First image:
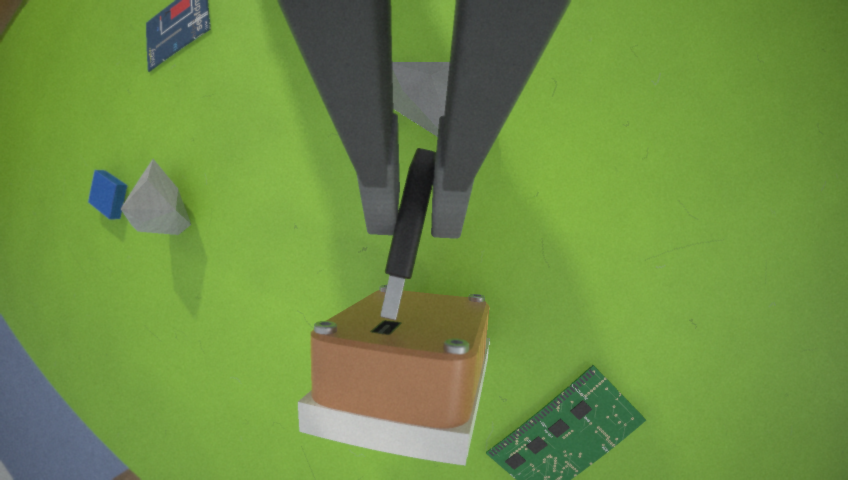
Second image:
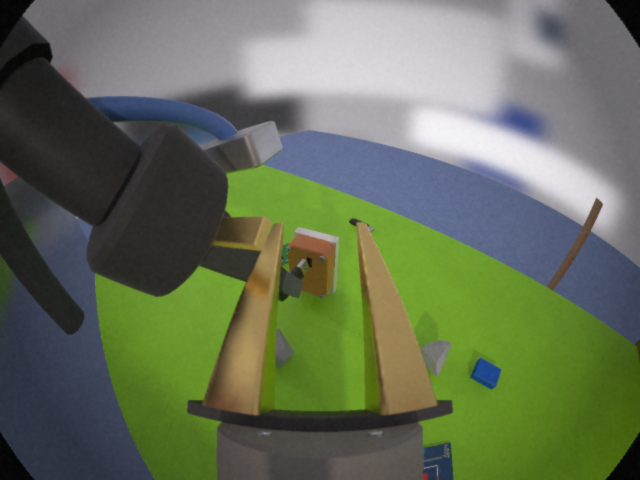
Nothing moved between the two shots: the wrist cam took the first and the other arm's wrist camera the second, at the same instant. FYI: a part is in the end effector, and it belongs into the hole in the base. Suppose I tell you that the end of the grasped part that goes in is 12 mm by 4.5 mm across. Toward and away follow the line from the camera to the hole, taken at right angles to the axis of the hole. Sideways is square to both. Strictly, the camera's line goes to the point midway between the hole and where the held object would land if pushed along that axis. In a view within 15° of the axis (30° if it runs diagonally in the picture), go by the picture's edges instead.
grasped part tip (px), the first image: [389, 315]
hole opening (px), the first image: [386, 327]
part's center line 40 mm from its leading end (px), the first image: [420, 181]
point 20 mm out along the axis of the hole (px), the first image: [389, 261]
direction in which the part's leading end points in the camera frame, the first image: [-0.22, 0.97, -0.04]
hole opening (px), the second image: [309, 262]
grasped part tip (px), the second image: [306, 263]
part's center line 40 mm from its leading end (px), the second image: [283, 291]
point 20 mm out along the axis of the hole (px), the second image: [300, 274]
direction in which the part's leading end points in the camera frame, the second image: [0.52, -0.63, 0.57]
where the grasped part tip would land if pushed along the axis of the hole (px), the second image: [308, 260]
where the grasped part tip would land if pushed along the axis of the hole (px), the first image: [388, 330]

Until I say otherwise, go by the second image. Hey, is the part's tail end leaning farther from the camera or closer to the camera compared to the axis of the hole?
farther

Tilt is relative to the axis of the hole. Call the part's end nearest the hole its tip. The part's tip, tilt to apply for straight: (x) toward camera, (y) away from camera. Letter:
y

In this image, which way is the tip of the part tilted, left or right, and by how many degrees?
Right, 3 degrees

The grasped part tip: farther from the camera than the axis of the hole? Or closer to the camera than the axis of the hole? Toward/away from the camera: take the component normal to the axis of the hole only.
closer

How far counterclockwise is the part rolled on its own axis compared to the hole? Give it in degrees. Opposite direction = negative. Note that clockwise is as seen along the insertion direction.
13

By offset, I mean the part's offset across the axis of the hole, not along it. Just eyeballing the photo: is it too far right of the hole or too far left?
It's too far left.

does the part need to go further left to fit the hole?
no

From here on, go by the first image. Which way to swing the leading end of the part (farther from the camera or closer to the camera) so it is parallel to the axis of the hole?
farther

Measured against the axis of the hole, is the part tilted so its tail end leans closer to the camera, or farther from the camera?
farther
